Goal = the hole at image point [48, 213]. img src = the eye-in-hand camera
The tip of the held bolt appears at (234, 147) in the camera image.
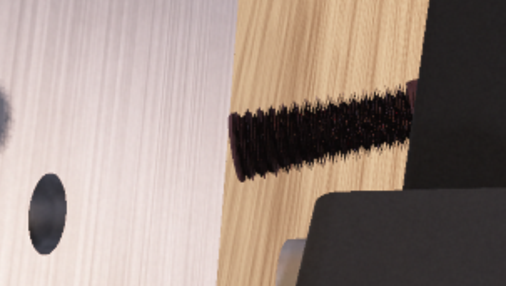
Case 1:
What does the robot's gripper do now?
Tilt the held bolt's back end 11 deg down in the image and 12 deg closer to the camera, pivoting on its tip. Move the held bolt 5 mm down in the image and 6 mm closer to the camera. Then push it straight in.
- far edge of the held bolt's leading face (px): (238, 150)
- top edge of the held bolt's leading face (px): (229, 112)
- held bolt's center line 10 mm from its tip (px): (356, 125)
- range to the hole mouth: 10.7 cm
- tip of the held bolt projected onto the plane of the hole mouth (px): (85, 148)
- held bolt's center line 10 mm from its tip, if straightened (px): (354, 147)
